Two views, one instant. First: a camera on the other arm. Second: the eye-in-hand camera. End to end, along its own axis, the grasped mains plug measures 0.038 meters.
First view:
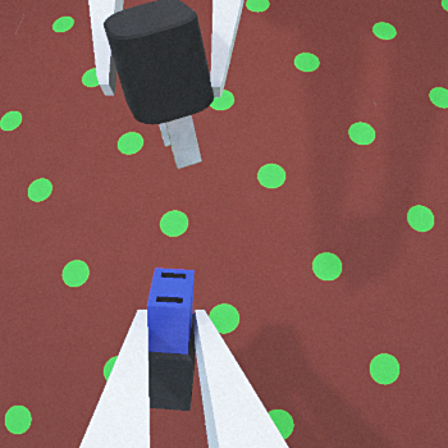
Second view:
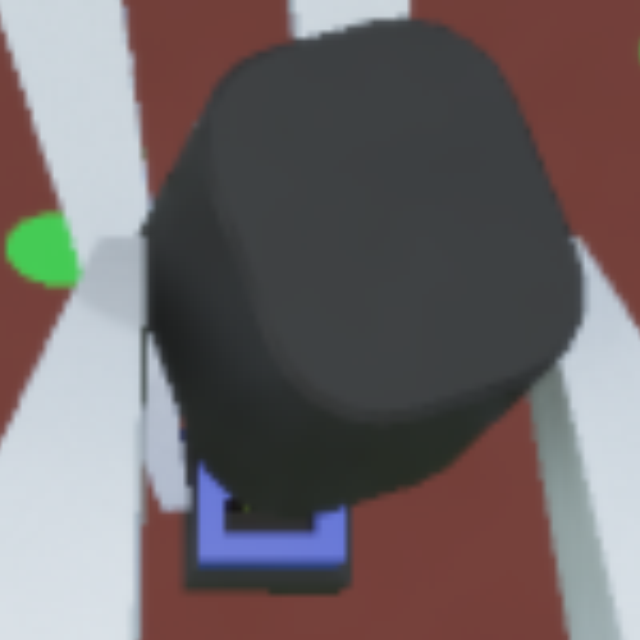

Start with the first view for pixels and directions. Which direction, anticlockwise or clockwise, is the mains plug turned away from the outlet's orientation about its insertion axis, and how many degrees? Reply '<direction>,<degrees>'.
anticlockwise,19

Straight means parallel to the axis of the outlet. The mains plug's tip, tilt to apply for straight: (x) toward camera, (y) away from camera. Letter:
x

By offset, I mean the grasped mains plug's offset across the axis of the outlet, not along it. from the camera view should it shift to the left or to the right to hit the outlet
to the left

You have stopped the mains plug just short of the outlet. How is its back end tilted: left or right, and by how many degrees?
Left, 12°

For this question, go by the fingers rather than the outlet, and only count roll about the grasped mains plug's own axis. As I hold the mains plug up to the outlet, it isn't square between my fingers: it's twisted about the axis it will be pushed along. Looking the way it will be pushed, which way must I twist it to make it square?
Clockwise
